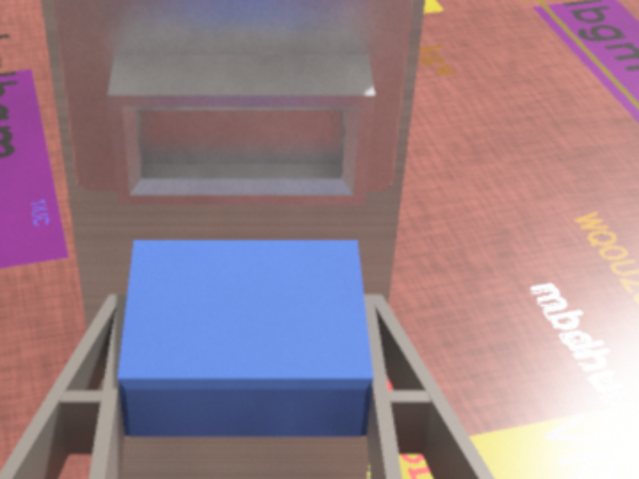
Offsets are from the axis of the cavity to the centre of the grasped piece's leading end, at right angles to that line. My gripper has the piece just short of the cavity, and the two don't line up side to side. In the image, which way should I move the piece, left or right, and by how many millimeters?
Left, 1 mm
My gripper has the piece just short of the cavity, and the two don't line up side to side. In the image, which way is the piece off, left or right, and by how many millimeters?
Right, 1 mm
